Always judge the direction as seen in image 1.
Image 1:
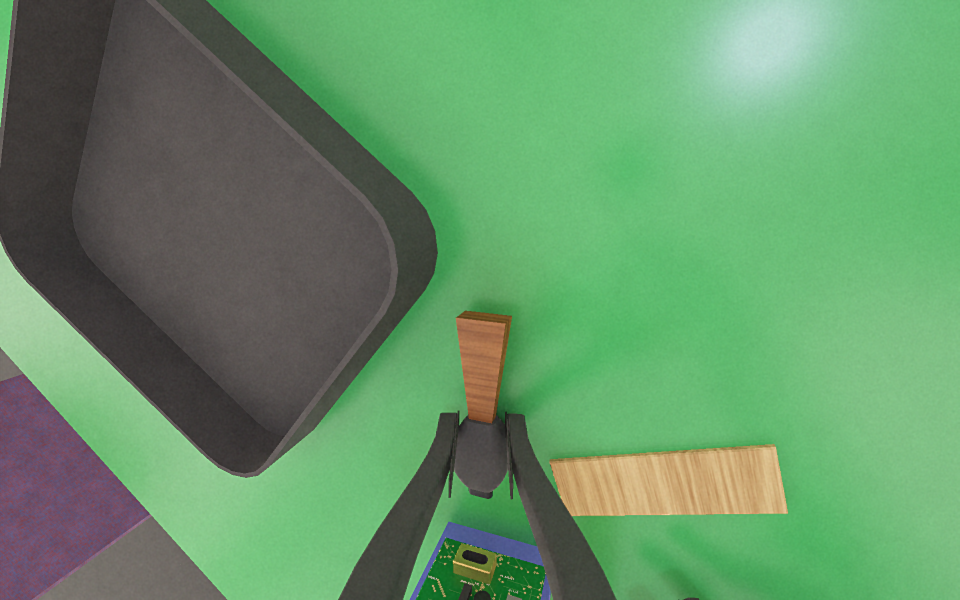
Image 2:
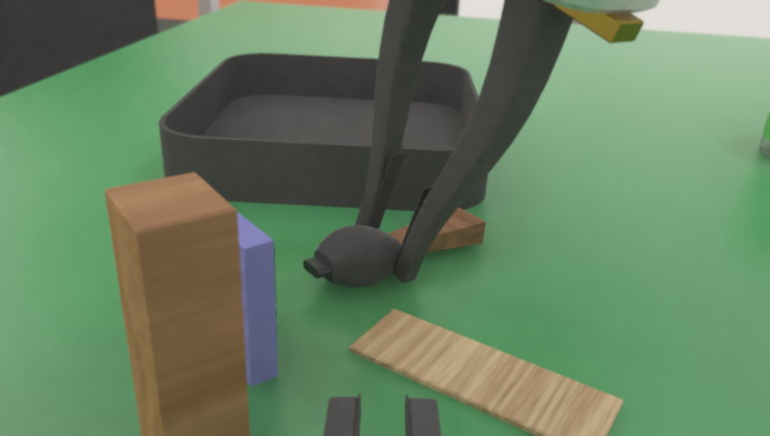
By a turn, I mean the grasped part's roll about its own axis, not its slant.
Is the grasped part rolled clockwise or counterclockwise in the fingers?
Clockwise
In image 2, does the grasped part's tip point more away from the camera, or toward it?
Toward
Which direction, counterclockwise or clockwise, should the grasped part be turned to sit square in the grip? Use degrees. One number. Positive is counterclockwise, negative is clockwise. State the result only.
18
